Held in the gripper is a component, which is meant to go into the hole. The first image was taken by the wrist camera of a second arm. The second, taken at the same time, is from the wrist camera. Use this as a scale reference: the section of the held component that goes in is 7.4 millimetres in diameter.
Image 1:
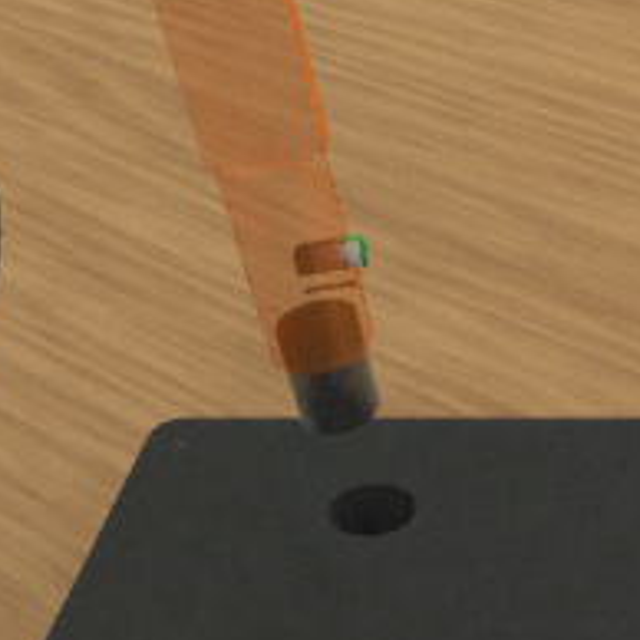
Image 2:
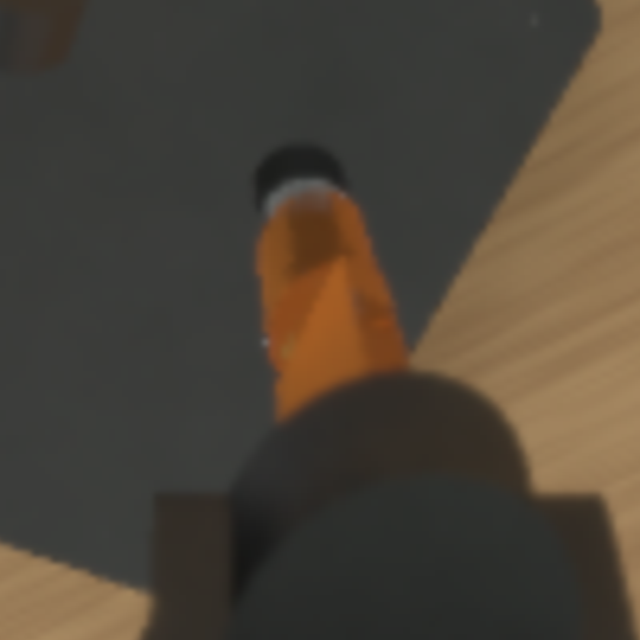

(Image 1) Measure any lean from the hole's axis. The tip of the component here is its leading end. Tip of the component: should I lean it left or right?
Left.

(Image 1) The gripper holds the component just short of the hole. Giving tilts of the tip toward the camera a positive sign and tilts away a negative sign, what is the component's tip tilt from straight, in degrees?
-2°

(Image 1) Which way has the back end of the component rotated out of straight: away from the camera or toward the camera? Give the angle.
Toward the camera, 2°

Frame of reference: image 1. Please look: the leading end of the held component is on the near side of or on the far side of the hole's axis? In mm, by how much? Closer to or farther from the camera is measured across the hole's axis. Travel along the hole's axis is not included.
Near side, 0.6 mm

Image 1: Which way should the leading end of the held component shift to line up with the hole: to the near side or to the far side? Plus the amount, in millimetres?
Far side, 0.6 mm

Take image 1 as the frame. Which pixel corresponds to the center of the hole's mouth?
(372, 509)

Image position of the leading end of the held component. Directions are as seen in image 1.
(341, 411)

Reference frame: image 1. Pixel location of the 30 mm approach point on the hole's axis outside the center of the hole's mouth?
(351, 216)

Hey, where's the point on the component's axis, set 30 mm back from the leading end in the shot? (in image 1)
(256, 112)

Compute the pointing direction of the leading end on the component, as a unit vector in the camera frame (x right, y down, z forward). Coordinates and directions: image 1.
[0.19, 0.89, 0.41]

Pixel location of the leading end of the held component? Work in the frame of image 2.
(306, 222)

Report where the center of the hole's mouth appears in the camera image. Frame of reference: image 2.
(299, 188)

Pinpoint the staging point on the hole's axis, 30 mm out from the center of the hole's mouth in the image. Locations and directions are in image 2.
(318, 364)

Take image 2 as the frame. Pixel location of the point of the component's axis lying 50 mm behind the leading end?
(356, 472)

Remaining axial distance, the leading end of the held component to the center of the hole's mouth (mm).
11.1 mm

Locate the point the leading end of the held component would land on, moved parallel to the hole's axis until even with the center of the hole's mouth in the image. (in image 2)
(299, 164)

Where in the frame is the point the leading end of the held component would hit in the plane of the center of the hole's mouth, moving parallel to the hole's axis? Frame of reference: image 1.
(349, 514)

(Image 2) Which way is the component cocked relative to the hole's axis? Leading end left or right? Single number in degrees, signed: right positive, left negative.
-1
